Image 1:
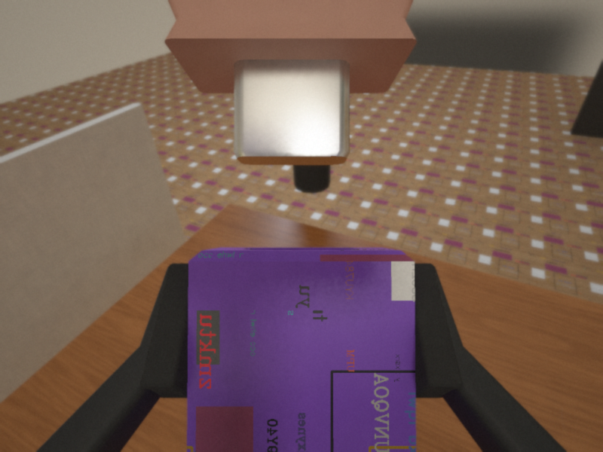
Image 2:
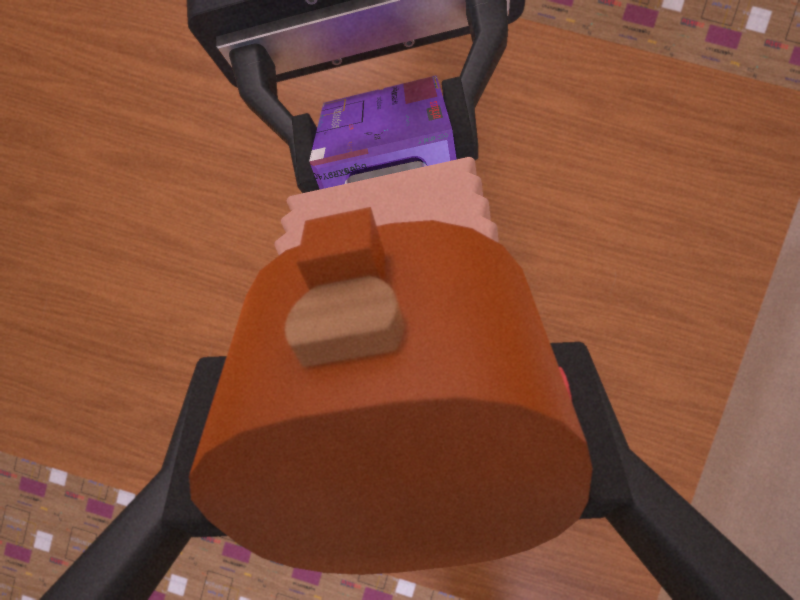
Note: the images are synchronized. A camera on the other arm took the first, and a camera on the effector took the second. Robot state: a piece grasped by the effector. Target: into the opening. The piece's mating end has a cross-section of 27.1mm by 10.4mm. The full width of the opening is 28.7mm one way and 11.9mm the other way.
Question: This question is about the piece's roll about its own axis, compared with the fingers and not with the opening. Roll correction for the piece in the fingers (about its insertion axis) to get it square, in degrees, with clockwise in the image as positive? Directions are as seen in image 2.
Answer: 11°
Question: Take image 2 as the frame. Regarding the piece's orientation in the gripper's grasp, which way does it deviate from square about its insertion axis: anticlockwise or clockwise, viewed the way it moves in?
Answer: Anticlockwise
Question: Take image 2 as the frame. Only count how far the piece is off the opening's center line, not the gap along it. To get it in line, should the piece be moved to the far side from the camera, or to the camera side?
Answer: To the far side from the camera, 11 mm.
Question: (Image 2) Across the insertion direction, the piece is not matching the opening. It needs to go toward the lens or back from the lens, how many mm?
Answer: Back from the lens, 11 mm.
